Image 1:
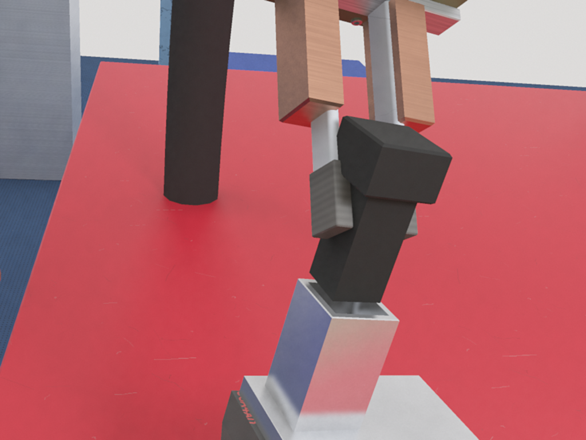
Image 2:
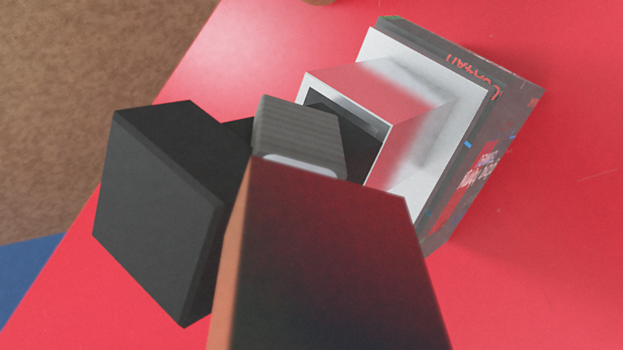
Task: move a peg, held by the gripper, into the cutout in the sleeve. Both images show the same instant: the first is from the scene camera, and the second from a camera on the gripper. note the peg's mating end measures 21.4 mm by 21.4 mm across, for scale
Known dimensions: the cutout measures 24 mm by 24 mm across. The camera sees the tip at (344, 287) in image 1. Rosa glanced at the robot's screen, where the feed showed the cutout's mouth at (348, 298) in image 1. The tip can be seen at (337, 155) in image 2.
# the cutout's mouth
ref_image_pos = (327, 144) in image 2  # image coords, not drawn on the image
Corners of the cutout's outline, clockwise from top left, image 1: (308, 282), (359, 285), (389, 315), (335, 313)
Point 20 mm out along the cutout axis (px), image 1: (363, 252)
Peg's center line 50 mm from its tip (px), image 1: (385, 169)
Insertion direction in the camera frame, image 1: [-0.27, 0.91, 0.32]
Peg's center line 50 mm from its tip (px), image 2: (201, 203)
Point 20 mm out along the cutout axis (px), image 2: (285, 160)
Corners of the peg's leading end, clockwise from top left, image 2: (321, 102), (383, 143), (352, 207), (296, 165)
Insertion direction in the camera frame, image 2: [0.56, -0.26, 0.78]
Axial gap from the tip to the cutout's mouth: 2.2 mm
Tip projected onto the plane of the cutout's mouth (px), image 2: (341, 153)
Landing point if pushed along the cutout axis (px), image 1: (342, 292)
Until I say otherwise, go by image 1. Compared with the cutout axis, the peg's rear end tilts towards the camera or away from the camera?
Towards
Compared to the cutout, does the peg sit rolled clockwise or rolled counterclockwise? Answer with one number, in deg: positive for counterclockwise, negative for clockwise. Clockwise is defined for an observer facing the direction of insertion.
0
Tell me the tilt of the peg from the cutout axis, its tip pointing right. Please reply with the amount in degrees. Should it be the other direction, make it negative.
-1
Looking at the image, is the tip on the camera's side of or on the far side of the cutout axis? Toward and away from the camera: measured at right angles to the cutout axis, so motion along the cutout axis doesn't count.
Far side
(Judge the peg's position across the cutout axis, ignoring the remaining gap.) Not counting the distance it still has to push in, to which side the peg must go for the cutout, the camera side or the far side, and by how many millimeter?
To the camera side, 4.0 mm.
